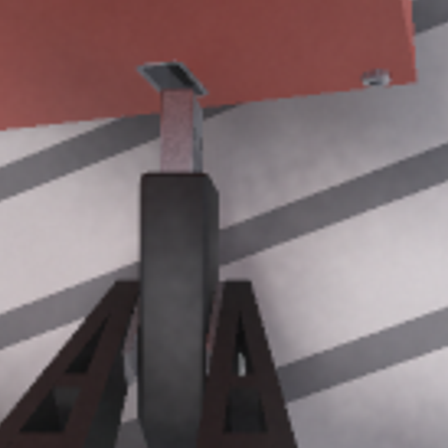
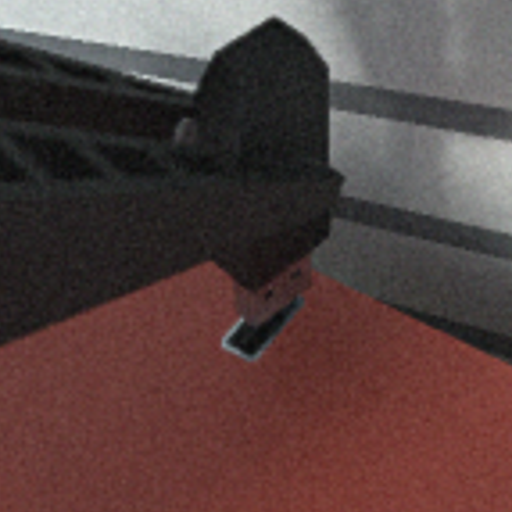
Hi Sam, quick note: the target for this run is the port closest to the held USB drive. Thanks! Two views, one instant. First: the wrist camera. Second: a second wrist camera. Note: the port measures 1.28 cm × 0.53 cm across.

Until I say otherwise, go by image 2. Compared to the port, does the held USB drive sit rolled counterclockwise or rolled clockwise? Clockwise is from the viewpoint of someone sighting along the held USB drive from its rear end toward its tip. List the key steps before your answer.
Across its tip, its midline runs from (244, 321) to (302, 278)
Matched to the port, that would run from (249, 325) to (296, 274)
So it's rolled about 10° clockwise
Answer: Clockwise
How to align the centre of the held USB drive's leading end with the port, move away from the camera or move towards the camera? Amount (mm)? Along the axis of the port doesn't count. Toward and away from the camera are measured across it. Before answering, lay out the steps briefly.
Image 2: tip at (273, 299), port at (263, 321)
Image 1: tip at (182, 100), port at (173, 81)
Let g be the gap along the axis, d the offset away from image 2's camera, and s the offset to the right in image 2
s ≈ 2.2 mm
In image 2 it looks 3.0 mm out along the axis: 0.61 g + 0.79 d - 0.01 s = 3.0
In image 1 it looks 2.7 mm out along the axis: 0.94 g + 0.16 d + 0.31 s = 2.7
Solving: g = 1.7 mm, d = 2.5 mm
Answer: Towards, 2.5 mm
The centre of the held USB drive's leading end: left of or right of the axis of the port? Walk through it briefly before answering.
Tip at (273, 299), port at (263, 321)
Gap along the axis ≈ 1.8 mm
Pushed straight in, it lands at (275, 306)
Its miss has a component of 14.3 px right
Scale that way ≈ 6.55 px/mm
Offset = 14.3 / 6.55 = 2.2 mm
Answer: Right
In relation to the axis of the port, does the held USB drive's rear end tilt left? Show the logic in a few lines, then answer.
Tip at (273, 299)
50 mm back along its center line: (260, 51)
If it were straight, that would be at (227, 53)
The difference has a component of 33.1 px right
At about 8.0 px/mm, that's 33.1 / 8.0 = 4.1 mm
Its rear end leans asin(4.1 / 50) = 5° that way, so its tip points left
Answer: No
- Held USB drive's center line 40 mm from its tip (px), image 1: (180, 378)
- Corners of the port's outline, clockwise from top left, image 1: (139, 67), (177, 62), (204, 93), (170, 97)
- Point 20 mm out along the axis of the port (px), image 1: (178, 219)
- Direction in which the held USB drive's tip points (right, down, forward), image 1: [0.00, -1.00, 0.06]
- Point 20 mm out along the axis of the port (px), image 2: (246, 236)
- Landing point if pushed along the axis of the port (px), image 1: (182, 88)
